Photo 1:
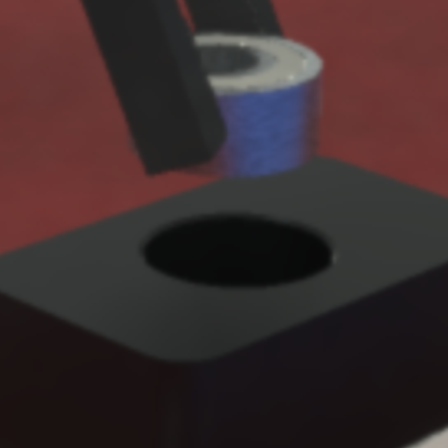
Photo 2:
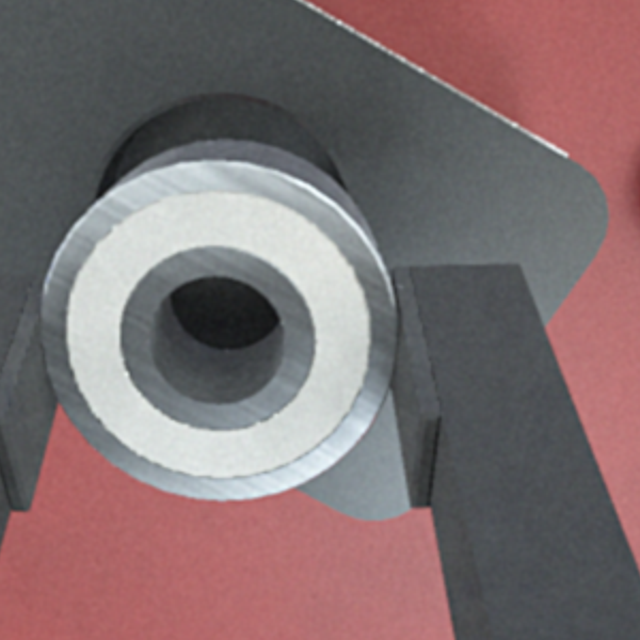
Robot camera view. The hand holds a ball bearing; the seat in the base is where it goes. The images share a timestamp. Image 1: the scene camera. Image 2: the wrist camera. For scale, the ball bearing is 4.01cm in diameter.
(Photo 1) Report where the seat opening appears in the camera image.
[238, 249]
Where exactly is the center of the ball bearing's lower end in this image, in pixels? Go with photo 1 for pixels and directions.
[223, 143]
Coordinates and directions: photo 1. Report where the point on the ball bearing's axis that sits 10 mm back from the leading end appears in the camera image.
[223, 96]
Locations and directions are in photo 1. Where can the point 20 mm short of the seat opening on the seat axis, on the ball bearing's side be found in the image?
[238, 160]
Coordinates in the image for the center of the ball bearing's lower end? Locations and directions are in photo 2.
[227, 295]
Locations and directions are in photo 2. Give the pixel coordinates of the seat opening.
[220, 233]
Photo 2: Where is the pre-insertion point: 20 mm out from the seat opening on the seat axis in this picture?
[209, 266]
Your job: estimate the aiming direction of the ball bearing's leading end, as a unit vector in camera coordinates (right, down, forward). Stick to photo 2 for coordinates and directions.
[0.07, -0.30, 0.95]
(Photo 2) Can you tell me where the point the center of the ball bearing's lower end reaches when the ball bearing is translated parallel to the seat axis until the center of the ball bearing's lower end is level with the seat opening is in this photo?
[238, 249]
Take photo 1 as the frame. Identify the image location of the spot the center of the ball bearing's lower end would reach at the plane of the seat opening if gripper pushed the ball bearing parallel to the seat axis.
[223, 252]
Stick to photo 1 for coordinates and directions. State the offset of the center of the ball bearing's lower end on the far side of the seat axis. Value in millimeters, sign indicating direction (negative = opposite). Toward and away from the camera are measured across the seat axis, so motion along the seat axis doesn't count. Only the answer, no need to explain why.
-2
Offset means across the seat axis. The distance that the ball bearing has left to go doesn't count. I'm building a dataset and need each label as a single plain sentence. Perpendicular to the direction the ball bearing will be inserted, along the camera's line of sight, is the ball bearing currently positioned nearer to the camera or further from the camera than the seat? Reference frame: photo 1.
It is positioned nearer to the camera.
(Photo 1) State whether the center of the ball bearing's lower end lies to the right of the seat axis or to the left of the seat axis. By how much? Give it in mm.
Left, 3 mm
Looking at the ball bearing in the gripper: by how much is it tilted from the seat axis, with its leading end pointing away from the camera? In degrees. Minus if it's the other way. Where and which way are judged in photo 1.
0
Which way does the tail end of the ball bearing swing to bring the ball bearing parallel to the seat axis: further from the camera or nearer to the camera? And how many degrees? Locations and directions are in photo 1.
0°
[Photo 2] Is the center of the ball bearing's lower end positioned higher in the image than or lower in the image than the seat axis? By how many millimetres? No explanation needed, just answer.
Lower, 3 mm
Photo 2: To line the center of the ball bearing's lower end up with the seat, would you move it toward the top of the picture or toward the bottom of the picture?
Up
